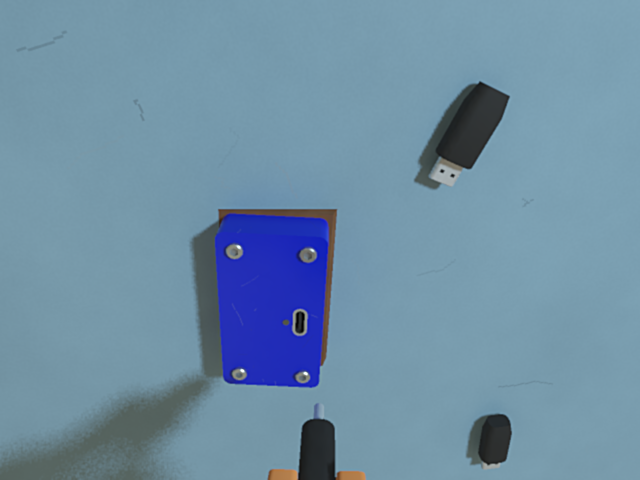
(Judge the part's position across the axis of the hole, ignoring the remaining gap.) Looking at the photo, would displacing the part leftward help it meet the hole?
Yes
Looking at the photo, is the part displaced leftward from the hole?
No
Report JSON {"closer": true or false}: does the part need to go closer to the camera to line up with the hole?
{"closer": true}
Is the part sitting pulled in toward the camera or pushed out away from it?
Pushed out away from the camera, 5 mm.
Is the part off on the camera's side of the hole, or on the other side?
the other side
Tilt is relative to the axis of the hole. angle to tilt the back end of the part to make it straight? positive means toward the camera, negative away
-7°
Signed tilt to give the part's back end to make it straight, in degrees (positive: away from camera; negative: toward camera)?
+7°
